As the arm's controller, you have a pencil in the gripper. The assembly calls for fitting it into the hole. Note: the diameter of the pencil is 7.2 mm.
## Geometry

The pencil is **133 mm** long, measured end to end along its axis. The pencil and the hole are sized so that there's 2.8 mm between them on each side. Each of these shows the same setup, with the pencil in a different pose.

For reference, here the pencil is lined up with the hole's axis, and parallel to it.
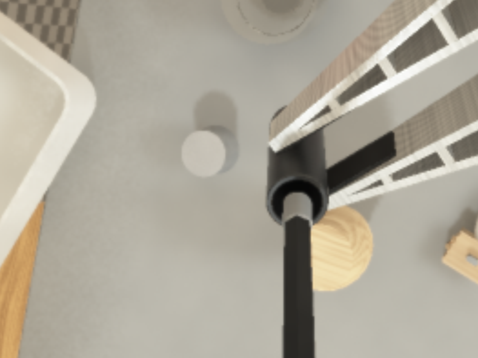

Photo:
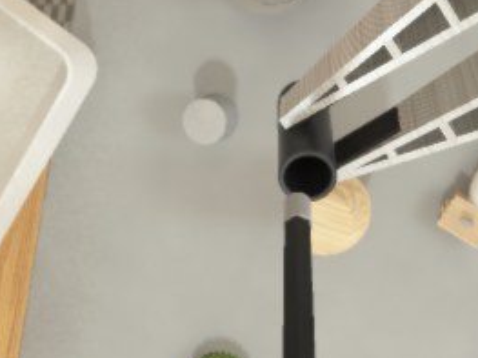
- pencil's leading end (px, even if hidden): (297, 203)

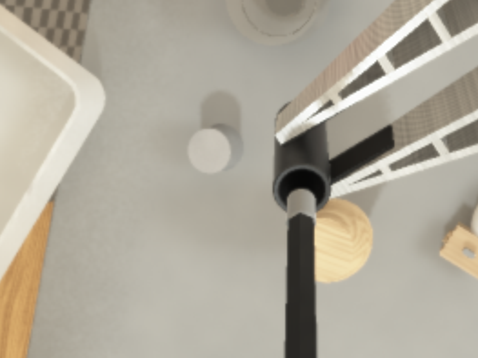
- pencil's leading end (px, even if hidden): (301, 199)

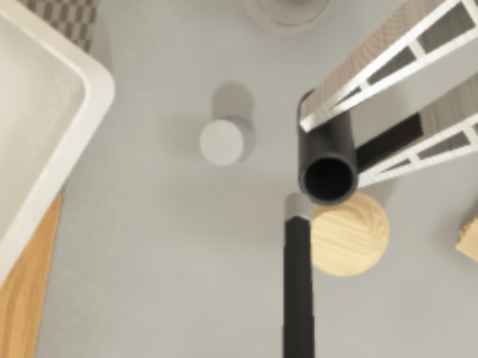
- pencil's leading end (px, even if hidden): (297, 203)

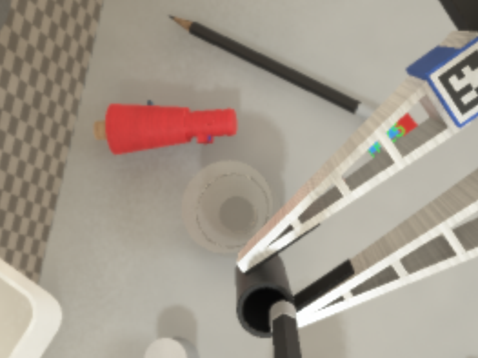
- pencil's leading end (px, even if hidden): (283, 312)

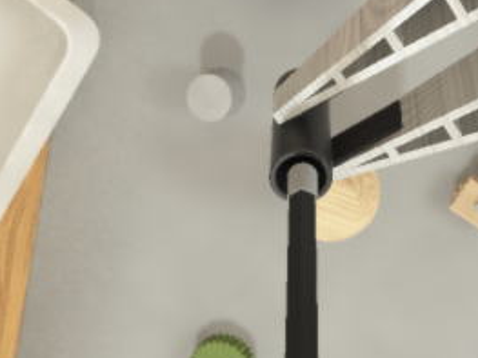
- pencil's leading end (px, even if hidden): (302, 173)

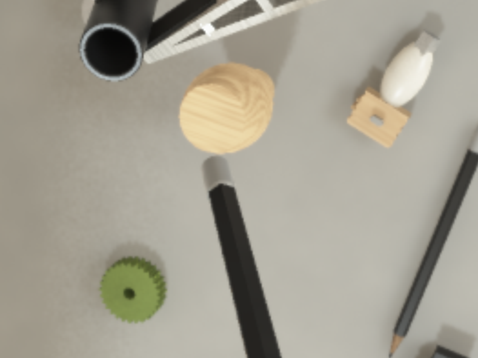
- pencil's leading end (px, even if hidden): (214, 166)

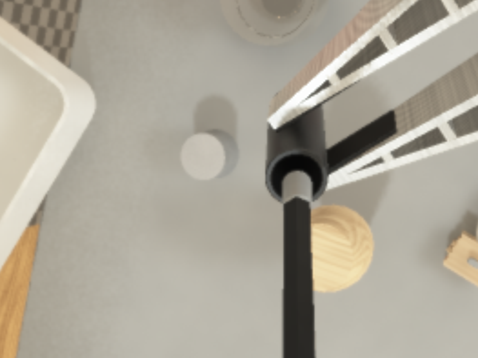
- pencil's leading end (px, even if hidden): (297, 181)
